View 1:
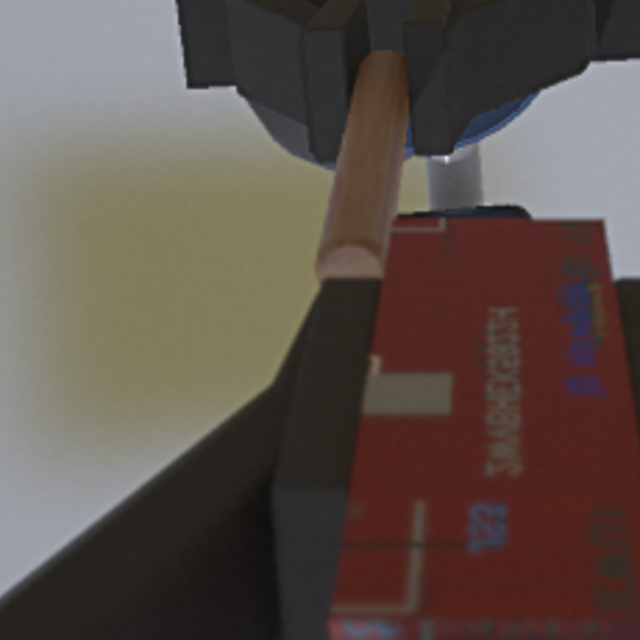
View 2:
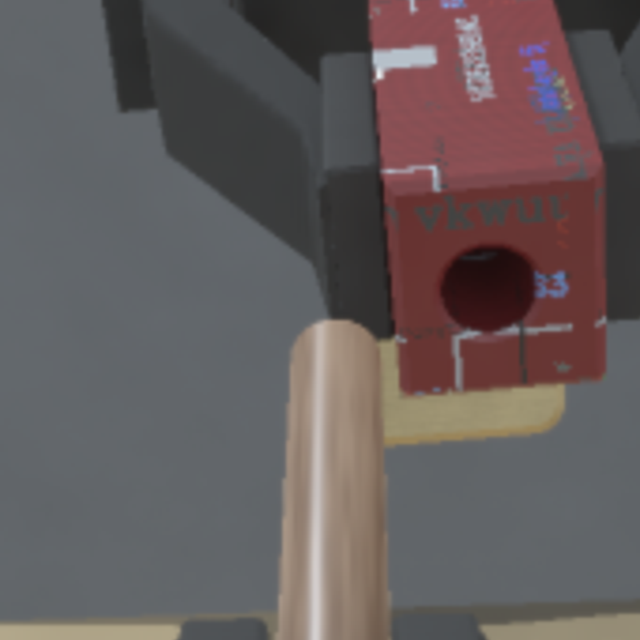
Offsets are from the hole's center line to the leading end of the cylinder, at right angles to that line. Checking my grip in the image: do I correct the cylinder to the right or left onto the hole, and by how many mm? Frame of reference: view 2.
Right, 15 mm
